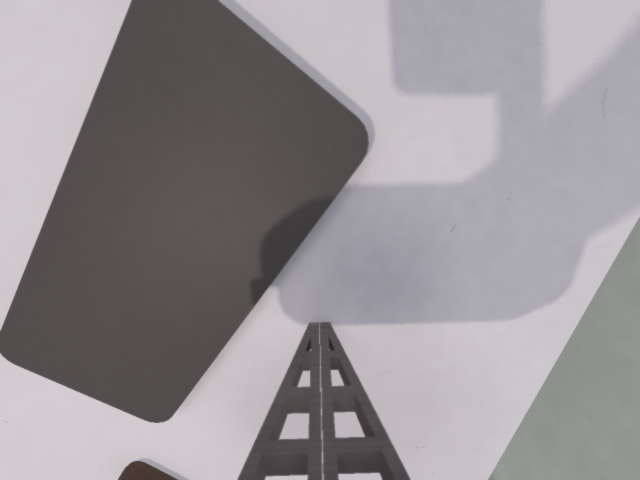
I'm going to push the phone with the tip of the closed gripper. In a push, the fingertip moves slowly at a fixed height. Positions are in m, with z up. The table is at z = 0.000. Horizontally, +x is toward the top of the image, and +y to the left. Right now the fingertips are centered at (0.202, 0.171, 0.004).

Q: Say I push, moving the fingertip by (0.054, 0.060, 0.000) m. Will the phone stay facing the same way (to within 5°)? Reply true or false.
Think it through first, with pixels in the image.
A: The push goes from (319, 326) to (155, 204).
In the image, it goes mostly left.
The center of mass is at (167, 255).
The push's line passes above the center of mass.
Pushing left, above the center of mass, turns it counterclockwise.
Answer: false
